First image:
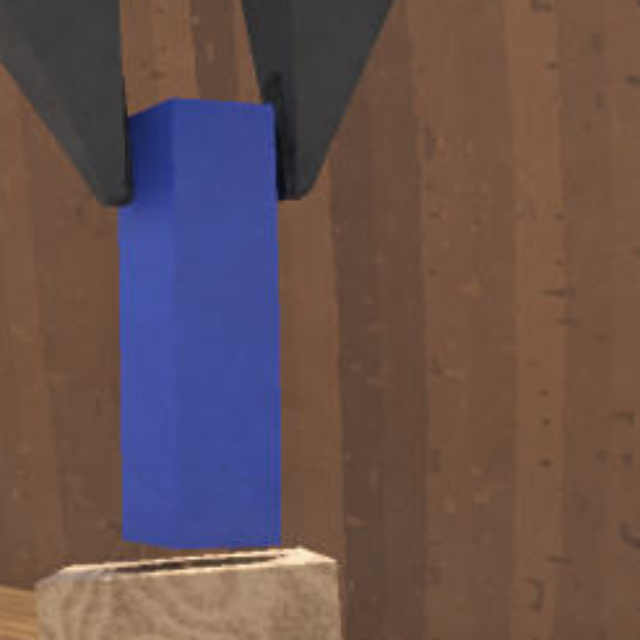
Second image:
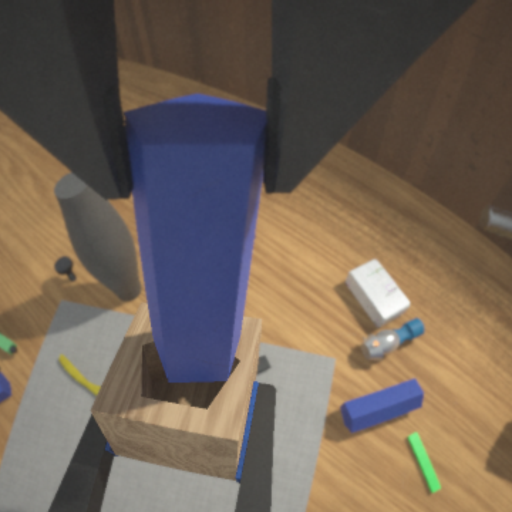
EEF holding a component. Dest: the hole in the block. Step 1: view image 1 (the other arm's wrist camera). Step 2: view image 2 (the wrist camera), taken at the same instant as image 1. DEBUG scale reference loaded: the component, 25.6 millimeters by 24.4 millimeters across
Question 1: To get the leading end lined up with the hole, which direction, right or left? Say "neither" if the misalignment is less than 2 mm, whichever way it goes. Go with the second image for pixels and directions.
left
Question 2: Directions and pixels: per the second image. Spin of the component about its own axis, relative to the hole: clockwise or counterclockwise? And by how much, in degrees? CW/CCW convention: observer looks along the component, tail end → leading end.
counterclockwise, 16°
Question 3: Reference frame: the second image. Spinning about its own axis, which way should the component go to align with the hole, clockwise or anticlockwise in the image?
It should go clockwise.
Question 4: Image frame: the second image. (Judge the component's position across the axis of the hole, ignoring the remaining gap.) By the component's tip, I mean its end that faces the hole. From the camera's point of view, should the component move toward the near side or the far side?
Toward the near side.
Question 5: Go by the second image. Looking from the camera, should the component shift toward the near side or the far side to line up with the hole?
Near side
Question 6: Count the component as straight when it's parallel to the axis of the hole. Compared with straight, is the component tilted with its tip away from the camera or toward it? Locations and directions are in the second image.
It's tilted with its tip away from the camera.
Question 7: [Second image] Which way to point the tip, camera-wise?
Toward the camera.
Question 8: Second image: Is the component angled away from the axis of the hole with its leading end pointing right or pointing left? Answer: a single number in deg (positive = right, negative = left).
-2
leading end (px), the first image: [208, 539]
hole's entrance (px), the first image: [194, 563]
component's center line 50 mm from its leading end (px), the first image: [204, 219]
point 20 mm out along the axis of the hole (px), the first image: [184, 432]
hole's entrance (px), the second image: [185, 365]
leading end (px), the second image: [197, 348]
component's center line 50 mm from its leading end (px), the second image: [196, 197]
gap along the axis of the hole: 3.4 mm
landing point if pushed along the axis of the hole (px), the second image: [197, 356]
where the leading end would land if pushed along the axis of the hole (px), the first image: [210, 561]
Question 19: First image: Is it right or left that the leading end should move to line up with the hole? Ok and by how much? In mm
left, 2.4 mm
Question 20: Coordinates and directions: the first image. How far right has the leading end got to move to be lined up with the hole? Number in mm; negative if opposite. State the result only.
-2.4
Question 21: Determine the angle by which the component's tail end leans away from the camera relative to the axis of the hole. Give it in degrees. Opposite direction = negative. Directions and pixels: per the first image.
-5
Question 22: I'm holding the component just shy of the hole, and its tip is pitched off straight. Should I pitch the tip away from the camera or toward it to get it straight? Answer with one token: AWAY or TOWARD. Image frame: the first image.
TOWARD
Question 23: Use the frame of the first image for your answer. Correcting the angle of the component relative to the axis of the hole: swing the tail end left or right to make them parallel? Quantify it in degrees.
left, 4°
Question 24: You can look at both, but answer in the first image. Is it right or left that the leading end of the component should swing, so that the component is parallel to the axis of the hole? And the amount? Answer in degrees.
right, 4°
